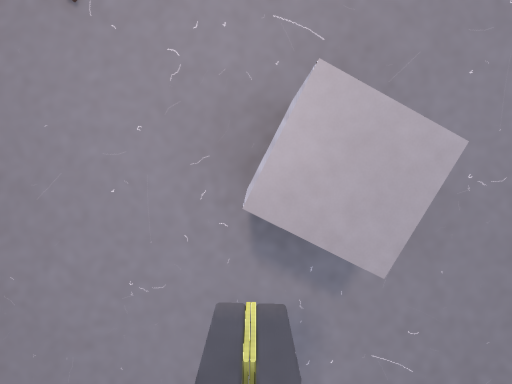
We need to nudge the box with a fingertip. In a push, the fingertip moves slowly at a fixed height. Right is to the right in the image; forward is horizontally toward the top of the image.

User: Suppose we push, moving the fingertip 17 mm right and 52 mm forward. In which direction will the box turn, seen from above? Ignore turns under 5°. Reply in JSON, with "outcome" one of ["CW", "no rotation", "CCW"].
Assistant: {"outcome": "CW"}

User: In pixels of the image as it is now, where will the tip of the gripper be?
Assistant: (292, 197)

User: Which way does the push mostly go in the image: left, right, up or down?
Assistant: up
